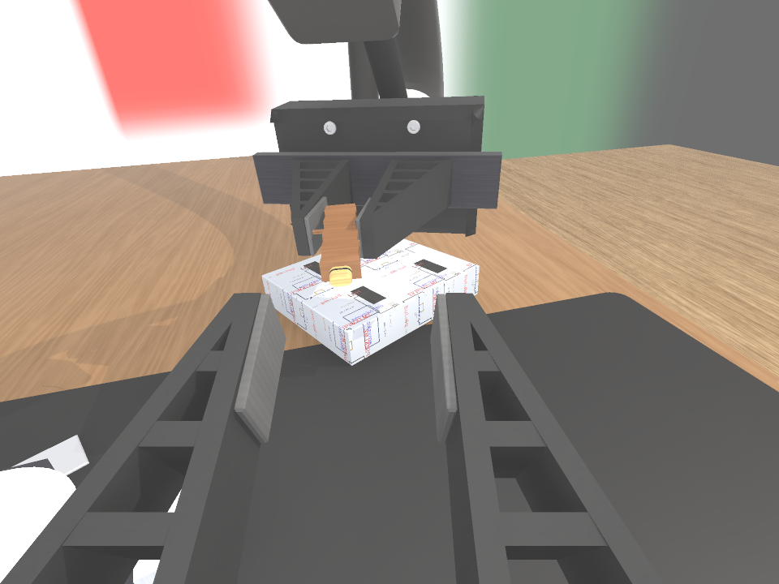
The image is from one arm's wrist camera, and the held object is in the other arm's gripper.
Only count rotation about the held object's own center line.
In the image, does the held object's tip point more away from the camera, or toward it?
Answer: Toward
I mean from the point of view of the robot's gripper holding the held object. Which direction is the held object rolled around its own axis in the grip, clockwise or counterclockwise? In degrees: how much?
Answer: 0 degrees
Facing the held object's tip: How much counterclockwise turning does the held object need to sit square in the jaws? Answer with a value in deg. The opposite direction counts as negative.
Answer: 0
